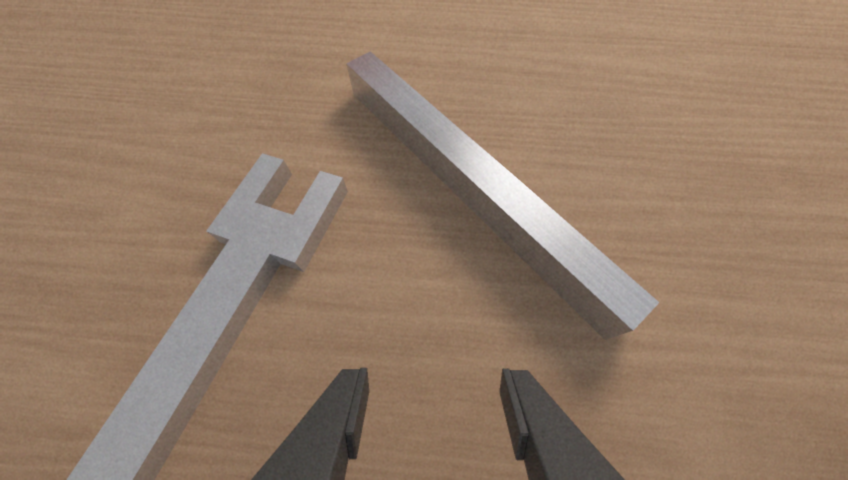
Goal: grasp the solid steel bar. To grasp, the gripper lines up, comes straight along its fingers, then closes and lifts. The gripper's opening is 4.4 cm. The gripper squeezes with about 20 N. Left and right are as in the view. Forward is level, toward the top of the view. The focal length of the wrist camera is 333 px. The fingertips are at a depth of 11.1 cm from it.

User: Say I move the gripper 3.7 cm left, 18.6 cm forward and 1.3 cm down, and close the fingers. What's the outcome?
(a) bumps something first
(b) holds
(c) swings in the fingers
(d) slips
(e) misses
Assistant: e
